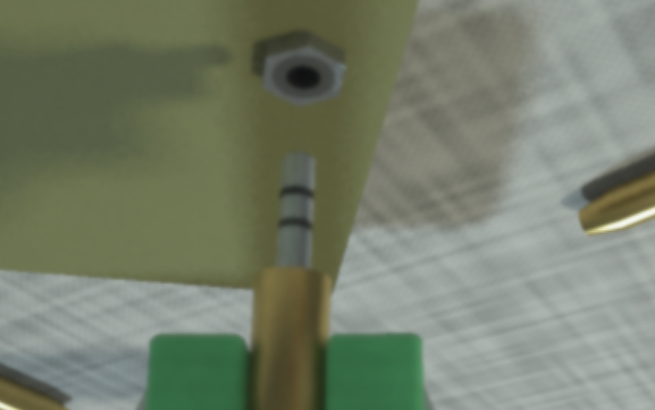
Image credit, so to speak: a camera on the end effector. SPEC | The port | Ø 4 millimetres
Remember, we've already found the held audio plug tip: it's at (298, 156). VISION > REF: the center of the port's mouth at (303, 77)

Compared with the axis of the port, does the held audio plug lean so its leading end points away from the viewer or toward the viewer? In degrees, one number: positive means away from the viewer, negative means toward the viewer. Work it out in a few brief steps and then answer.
Leading end at (298, 156)
20 mm back along its center line: (290, 336)
If it were straight, that would be at (295, 324)
The difference has a component of 15.1 px away from the viewer
At about 4.65 px/mm, that's 15.1 / 4.65 = 3.2 mm
Its tail end leans asin(3.2 / 20) = 9° that way, so its leading end points toward the viewer
Answer: -9

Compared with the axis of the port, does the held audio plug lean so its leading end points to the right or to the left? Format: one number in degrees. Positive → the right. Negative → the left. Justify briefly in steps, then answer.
Leading end at (298, 156)
20 mm back along its center line: (290, 336)
If it were straight, that would be at (295, 324)
The difference has a component of 4.9 px to the left
At about 10.05 px/mm, that's 4.9 / 10.05 = 0.5 mm
Its tail end leans asin(0.5 / 20) = 1° that way, so its leading end points to the right
Answer: 1

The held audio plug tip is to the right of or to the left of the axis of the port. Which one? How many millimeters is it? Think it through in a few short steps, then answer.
Leading end at (298, 156), port at (303, 77)
Gap along the axis ≈ 11.1 mm
Pushed straight in, it lands at (300, 73)
Its miss has a component of 3.3 px to the left
Scale that way ≈ 9.11 px/mm
Offset = 3.3 / 9.11 = 0.4 mm
Answer: left, 0.4 mm

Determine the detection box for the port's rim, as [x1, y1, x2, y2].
[285, 65, 321, 89]

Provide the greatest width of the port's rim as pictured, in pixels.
36 px

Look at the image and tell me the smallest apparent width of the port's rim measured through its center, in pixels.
24 px

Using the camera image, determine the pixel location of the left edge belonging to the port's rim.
(285, 76)

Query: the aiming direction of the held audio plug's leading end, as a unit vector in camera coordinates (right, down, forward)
[0.02, -0.97, 0.25]

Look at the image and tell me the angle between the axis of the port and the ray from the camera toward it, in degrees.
50°

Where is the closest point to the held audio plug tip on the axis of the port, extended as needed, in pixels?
(301, 160)
